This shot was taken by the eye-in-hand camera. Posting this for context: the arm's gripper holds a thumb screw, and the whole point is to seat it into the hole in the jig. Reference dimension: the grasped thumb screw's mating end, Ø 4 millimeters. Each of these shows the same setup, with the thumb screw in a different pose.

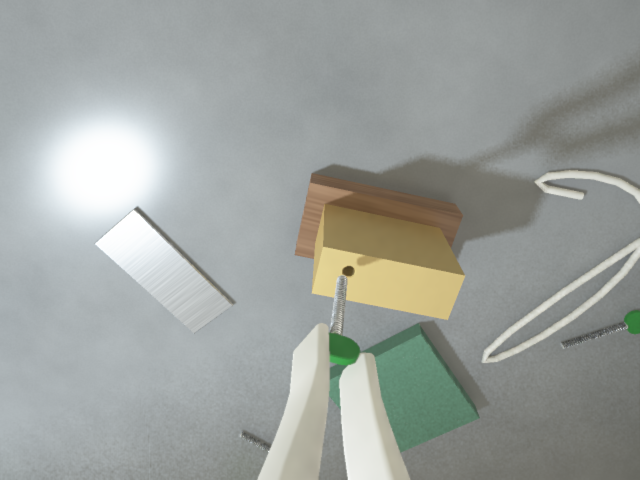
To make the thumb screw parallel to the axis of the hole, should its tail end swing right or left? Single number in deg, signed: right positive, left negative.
4
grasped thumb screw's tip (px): (342, 279)
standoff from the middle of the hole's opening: 0.90 cm

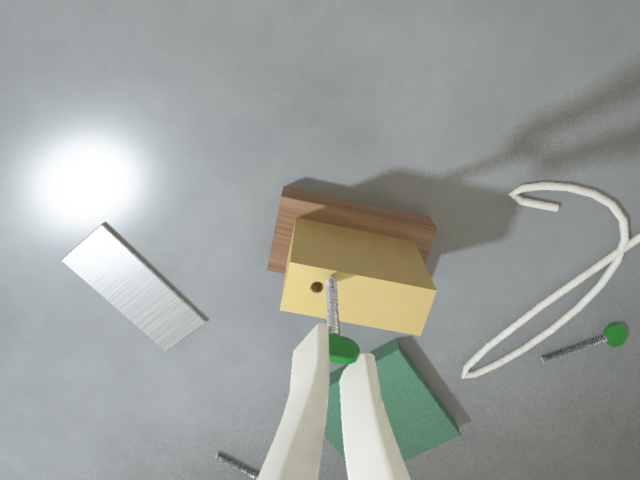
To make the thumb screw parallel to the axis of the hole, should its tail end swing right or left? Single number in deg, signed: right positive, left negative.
0
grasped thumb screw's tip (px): (331, 281)
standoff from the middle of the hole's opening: 0.19 cm
